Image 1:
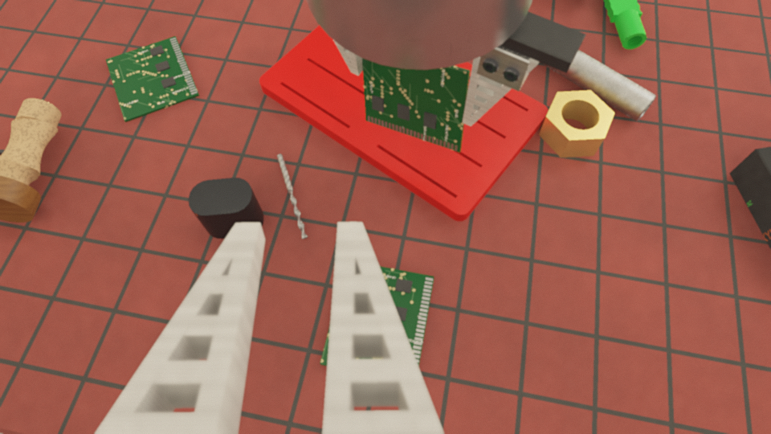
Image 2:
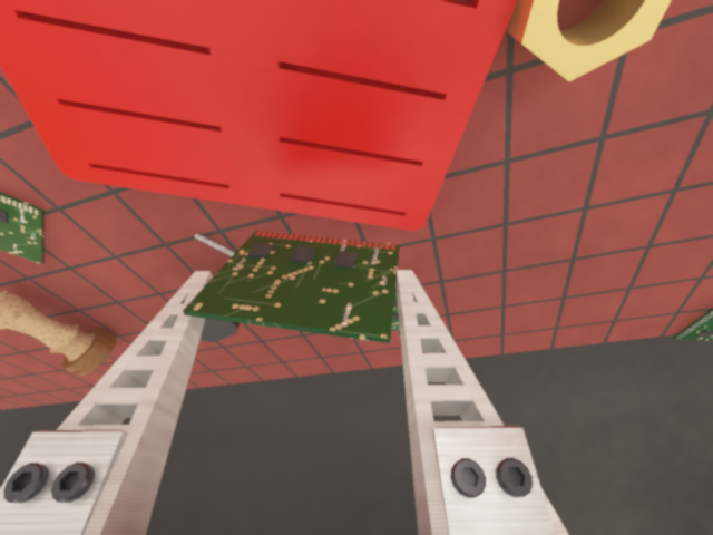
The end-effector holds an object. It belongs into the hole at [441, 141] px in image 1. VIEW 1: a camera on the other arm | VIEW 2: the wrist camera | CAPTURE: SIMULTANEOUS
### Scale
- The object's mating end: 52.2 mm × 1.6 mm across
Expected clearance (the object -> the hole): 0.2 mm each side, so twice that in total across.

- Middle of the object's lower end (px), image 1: [411, 135]
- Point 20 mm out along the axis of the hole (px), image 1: [444, 119]
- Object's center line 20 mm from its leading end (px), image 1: [412, 102]
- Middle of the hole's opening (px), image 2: [352, 152]
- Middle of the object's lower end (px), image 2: [326, 239]
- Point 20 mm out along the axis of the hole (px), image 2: [349, 182]
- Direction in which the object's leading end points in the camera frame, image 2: [0.16, -0.55, 0.82]
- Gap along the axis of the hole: 24.7 mm
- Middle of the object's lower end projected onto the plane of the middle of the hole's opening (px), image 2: [331, 198]
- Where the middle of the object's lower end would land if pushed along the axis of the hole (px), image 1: [410, 162]
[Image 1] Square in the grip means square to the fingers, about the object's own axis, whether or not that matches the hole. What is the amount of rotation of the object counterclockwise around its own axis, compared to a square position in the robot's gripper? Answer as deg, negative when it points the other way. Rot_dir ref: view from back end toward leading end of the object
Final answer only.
-1
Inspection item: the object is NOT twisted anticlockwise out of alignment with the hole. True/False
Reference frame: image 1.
False
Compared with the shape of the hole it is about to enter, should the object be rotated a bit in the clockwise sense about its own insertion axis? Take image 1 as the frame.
Yes
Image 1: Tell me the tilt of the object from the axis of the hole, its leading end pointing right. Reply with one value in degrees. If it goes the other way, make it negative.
+2
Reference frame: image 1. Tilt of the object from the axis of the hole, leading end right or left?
Right
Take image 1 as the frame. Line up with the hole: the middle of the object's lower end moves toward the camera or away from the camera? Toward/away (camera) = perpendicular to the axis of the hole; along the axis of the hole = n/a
Away
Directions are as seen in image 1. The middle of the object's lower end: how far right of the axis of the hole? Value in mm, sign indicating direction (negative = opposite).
-15.6
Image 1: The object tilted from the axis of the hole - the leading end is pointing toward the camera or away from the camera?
Toward
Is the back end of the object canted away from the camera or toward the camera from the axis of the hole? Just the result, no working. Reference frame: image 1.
Away
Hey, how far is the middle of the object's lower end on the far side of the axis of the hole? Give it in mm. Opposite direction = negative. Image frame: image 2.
+21.1
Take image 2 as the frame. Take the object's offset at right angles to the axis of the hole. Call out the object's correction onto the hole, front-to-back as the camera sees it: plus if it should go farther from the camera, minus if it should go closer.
-21.1 mm
